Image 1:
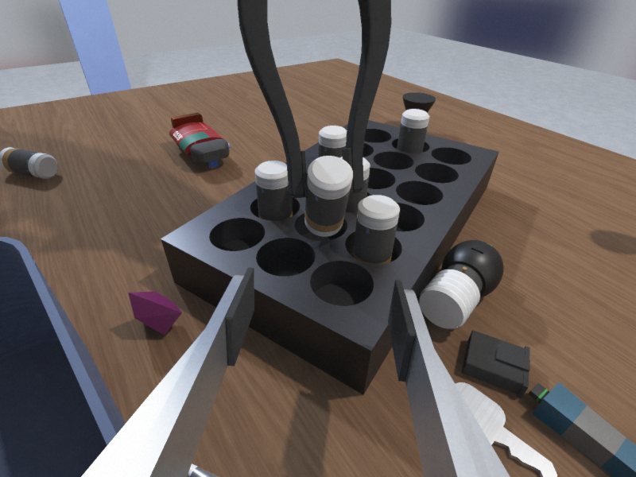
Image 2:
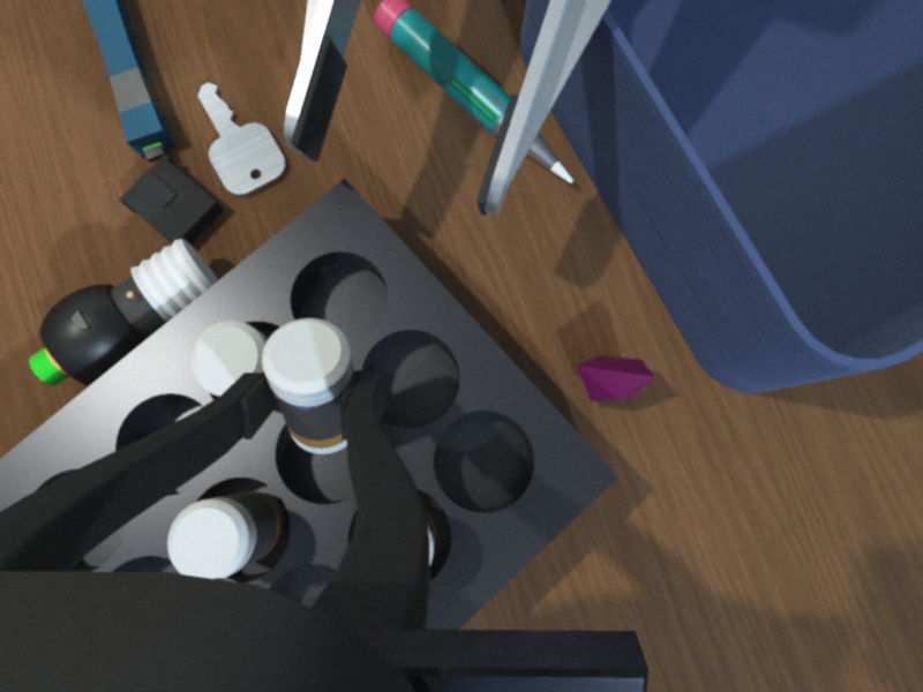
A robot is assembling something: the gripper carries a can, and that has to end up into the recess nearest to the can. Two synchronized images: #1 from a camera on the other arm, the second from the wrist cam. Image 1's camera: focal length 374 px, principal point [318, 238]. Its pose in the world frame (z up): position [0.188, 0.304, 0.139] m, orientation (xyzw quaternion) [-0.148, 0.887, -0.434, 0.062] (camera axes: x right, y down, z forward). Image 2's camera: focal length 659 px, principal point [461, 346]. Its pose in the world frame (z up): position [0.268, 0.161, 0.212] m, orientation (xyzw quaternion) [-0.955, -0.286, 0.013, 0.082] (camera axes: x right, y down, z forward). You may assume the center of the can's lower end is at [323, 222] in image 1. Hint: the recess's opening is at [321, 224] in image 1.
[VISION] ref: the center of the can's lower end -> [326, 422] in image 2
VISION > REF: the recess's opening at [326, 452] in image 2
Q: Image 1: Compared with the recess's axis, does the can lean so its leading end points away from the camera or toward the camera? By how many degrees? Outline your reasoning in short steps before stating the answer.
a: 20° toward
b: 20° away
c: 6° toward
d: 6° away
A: If it were straight, the can would be seen about 54° from end-on
It's seen about 34° from end-on
Its rear end leans 54 - 34 = 20° toward the camera, so its leading end points away from the camera
Answer: b
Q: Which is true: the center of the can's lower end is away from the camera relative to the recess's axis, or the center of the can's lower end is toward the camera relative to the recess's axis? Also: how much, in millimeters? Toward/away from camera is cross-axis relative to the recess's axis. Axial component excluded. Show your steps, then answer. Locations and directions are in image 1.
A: Leading end at [323, 222], recess at [321, 224]
Gap along the axis ≈ 7.5 mm
Pushed straight in, it lands at [323, 233]
Its miss has a component of 9.0 px toward the camera
Scale that way ≈ 1.08 px/mm
Offset = 9.0 / 1.08 = 8.3 mm
Answer: toward, 8.3 mm
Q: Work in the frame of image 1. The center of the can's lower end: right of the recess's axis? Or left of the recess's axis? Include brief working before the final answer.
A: Leading end at [323, 222], recess at [321, 224]
Gap along the axis ≈ 7.5 mm
Pushed straight in, it lands at [323, 233]
Its miss has a component of 2.3 px right
Scale that way ≈ 1.81 px/mm
Offset = 2.3 / 1.81 = 1.3 mm
Answer: right
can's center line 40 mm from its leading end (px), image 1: [330, 171]
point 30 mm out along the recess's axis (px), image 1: [322, 176]
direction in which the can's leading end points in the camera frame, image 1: [-0.07, 0.52, 0.85]
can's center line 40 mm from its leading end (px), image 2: [306, 353]
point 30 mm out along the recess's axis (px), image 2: [304, 452]
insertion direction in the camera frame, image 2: [-0.02, 0.16, 0.99]
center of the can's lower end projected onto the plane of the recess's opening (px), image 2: [330, 423]
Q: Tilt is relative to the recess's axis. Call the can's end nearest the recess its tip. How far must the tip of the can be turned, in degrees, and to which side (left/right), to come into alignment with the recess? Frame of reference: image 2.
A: 2 degrees, right
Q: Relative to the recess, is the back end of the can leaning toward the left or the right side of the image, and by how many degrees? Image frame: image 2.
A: Toward the right side, 2 degrees
